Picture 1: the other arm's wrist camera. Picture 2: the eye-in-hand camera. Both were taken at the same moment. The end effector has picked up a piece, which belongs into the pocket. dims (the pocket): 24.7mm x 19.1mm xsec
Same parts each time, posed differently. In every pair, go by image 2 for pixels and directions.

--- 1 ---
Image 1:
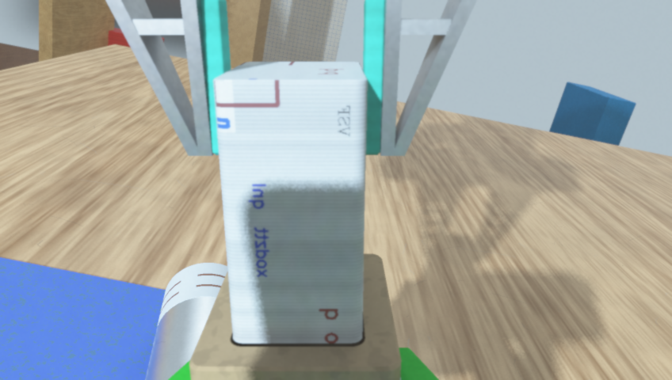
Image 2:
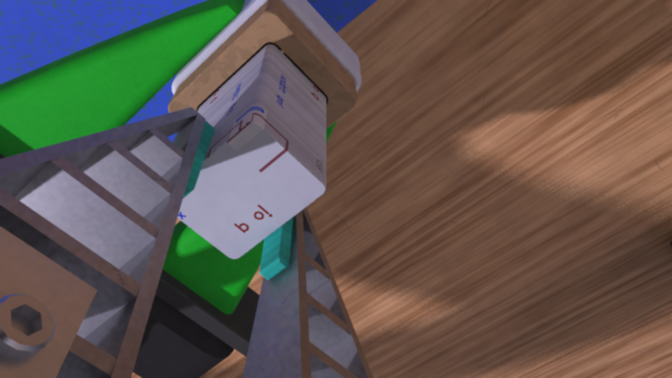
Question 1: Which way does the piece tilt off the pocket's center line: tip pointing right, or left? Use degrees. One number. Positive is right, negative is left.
0
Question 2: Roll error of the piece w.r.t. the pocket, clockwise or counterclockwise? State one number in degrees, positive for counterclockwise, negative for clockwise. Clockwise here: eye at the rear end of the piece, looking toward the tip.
0
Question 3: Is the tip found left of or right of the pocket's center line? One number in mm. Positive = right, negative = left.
0.0
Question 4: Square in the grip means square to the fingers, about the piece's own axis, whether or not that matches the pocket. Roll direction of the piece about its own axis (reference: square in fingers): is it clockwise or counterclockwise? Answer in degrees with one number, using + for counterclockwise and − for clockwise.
0
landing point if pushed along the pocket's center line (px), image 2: (262, 105)
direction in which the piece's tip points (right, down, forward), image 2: [-0.01, -0.55, 0.84]

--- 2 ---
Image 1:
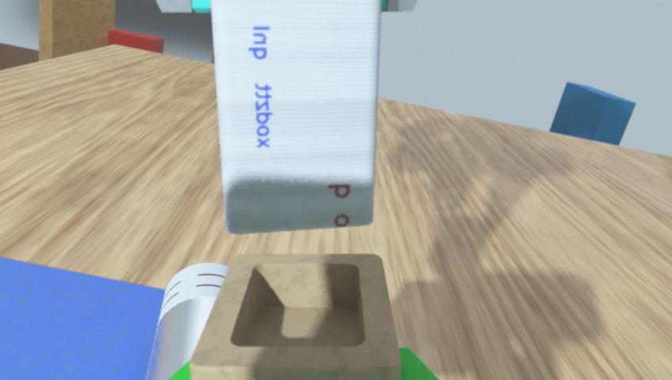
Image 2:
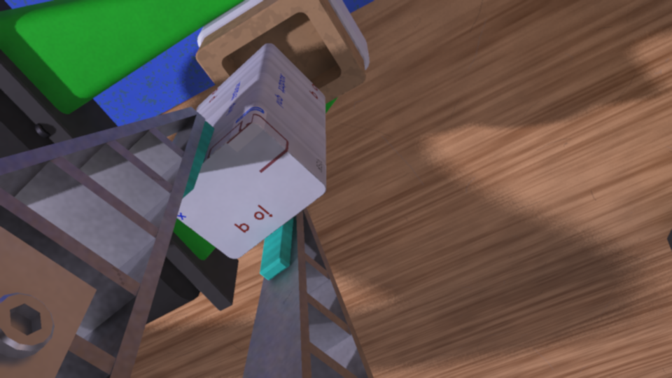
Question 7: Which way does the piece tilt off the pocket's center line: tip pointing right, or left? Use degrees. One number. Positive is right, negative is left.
0
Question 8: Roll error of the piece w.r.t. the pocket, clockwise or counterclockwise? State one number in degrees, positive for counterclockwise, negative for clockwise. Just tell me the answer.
11
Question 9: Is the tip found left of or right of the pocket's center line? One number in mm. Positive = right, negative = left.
-3.2
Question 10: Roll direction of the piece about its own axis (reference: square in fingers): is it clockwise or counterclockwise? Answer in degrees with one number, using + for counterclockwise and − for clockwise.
0
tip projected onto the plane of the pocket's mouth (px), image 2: (267, 72)
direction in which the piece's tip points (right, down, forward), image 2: [-0.02, -0.56, 0.83]

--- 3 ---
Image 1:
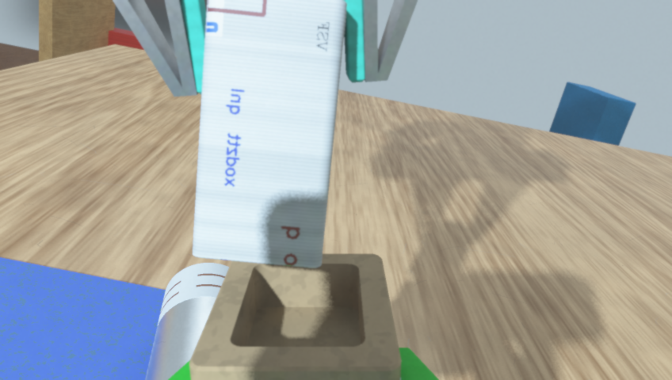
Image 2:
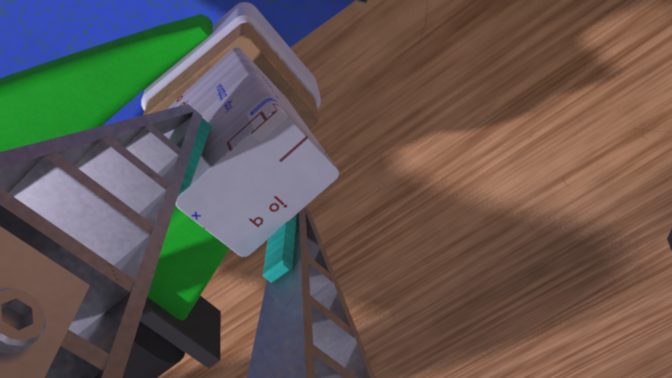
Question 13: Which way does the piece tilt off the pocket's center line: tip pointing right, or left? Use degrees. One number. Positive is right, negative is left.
-11
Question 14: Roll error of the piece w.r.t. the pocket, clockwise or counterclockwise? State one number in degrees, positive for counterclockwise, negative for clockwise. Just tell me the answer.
0
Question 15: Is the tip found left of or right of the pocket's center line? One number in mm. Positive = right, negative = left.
-1.8
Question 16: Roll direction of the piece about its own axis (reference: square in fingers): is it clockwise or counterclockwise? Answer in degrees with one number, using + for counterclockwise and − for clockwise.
-3
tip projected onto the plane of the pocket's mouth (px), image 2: (225, 95)
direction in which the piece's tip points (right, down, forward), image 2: [-0.32, -0.48, 0.82]

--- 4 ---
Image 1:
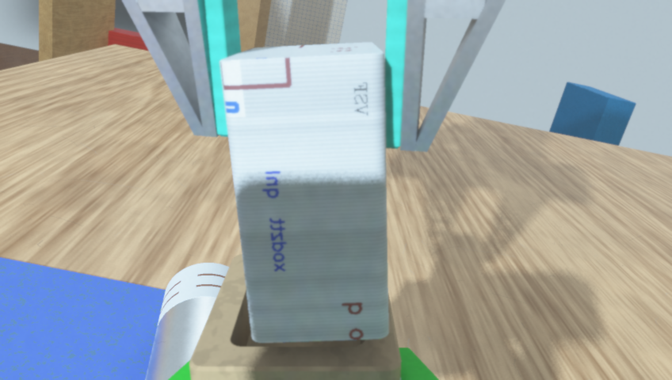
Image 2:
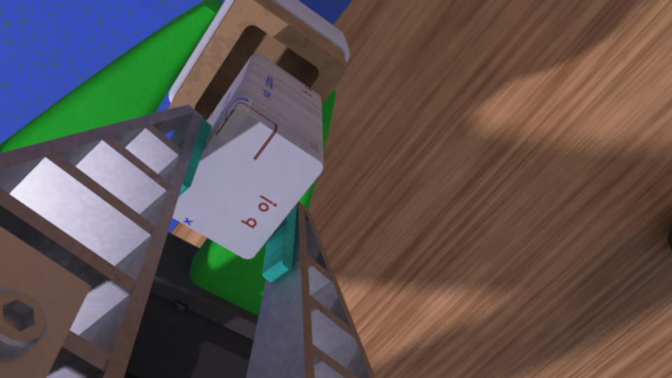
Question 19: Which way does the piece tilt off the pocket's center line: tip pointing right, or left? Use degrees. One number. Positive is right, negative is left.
2
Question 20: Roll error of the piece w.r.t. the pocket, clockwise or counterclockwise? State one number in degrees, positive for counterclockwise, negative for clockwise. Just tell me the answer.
-1
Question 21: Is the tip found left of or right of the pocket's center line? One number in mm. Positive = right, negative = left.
1.6
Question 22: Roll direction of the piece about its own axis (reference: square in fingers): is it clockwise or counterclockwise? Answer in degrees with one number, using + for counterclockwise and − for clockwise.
11
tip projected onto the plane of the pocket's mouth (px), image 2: (260, 111)
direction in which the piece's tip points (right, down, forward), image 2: [-0.03, -0.45, 0.89]

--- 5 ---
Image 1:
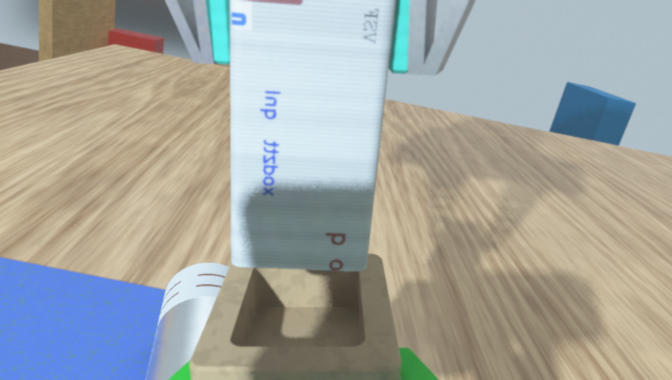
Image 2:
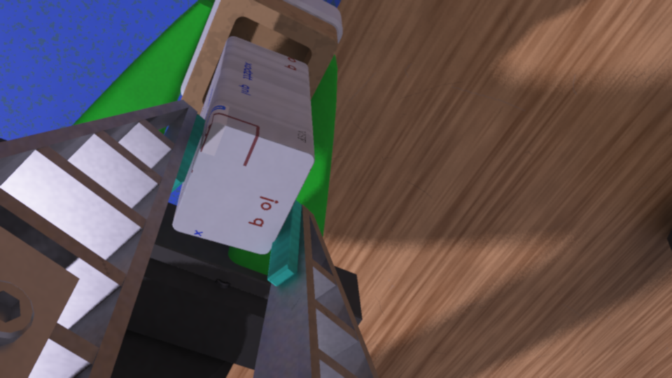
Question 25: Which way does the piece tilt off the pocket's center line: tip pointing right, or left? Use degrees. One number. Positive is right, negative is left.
-4
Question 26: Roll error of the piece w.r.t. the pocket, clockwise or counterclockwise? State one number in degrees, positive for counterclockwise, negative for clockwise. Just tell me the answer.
3
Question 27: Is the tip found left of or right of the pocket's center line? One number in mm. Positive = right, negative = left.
0.0
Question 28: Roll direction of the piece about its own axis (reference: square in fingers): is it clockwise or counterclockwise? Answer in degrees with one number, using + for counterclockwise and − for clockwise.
24
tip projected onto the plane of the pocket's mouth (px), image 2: (256, 77)
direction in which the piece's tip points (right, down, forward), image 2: [-0.07, -0.59, 0.81]
